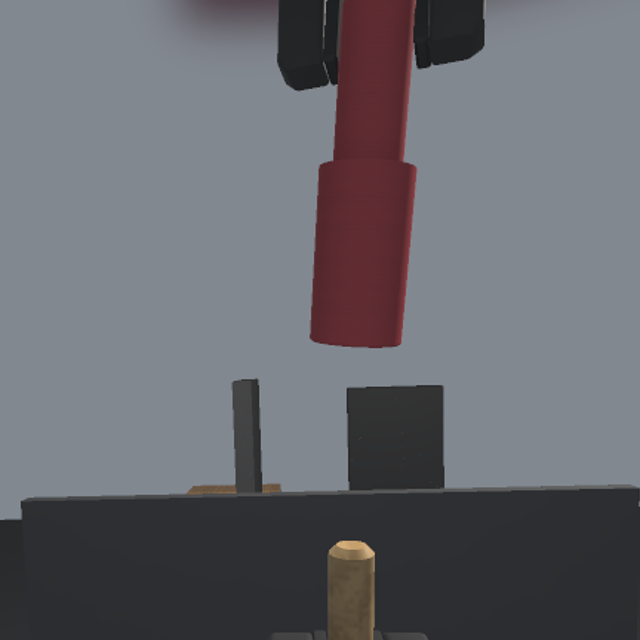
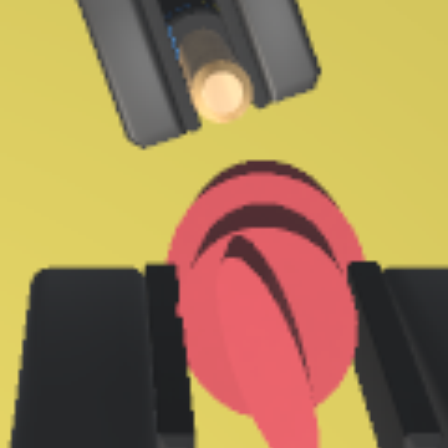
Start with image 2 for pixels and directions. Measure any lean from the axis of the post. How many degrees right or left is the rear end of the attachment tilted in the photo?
5° left.

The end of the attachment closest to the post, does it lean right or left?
It leans right.

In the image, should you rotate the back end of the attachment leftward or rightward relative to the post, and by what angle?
Rightward, 5°

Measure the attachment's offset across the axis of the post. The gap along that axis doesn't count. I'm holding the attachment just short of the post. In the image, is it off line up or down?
down

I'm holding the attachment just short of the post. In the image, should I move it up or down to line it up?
up

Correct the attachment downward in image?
No

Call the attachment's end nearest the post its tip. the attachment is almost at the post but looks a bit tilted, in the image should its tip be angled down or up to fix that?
its tip should be angled up.

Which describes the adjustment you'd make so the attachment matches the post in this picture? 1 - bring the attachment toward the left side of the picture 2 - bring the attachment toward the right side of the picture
1

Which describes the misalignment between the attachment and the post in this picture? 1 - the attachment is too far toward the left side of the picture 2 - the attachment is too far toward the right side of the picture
2
